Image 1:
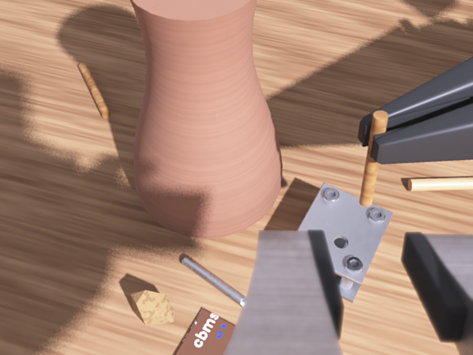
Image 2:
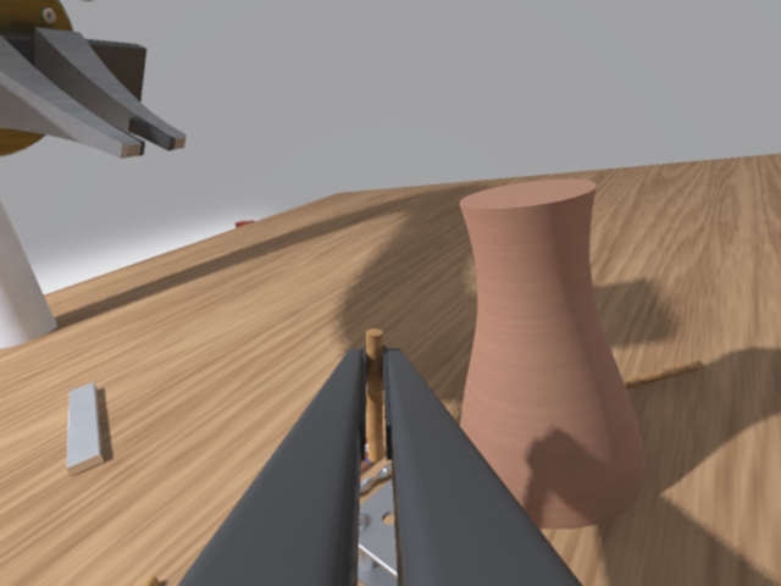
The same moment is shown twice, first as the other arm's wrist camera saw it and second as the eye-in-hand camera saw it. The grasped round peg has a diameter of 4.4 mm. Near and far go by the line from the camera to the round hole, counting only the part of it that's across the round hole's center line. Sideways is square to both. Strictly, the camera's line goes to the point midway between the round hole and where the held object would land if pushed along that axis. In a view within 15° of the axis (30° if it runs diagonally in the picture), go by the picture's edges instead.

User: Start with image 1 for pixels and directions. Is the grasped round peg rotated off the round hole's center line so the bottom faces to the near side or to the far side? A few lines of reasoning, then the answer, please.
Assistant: If it were straight, the grasped round peg would be seen about 34° from end-on
It's seen about 42° from end-on
Its tail end leans 42 - 34 = 8° to the far side, so its bottom points to the near side
Final answer: near side

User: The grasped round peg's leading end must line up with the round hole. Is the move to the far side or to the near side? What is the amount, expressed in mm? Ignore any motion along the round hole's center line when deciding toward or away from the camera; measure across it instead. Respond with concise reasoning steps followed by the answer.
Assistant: Image 1: bottom at [365, 202], round hole at [341, 242]
Image 2: bottom at [376, 457], round hole at [390, 517]
Let g be the gap along the axis, d the offset away from image 1's camera, and s the offset to the right in image 1
s ≈ 3.3 mm
In image 1 it looks 16.2 mm out along the axis: 0.49 g + 0.87 d - 0.01 s = 16.2
In image 2 it looks 16.4 mm out along the axis: 0.73 g - 0.53 d - 0.44 s = 16.4
Solving: g = 27.0 mm, d = 3.5 mm
Final answer: near side, 3.5 mm

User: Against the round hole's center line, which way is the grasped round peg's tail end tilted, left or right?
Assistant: left

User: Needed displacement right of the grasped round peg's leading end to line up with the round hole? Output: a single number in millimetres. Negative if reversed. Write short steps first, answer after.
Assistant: Bottom at [365, 202], round hole at [341, 242]
Gap along the axis ≈ 27.0 mm
Pushed straight in, it lands at [351, 238]
Its miss has a component of 8.7 px right
Scale that way ≈ 2.61 px/mm
Offset = 8.7 / 2.61 = 3.3 mm
Final answer: -3.3
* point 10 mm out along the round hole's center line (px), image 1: [345, 229]
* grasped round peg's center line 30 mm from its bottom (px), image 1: [376, 138]
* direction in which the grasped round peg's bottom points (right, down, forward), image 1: [0.06, 0.69, 0.72]
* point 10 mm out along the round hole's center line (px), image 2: [385, 492]
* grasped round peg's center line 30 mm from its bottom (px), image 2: [374, 364]
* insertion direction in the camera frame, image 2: [0.17, 0.93, 0.33]
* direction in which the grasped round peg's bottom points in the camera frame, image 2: [0.00, 0.94, 0.33]
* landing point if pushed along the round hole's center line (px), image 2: [392, 528]
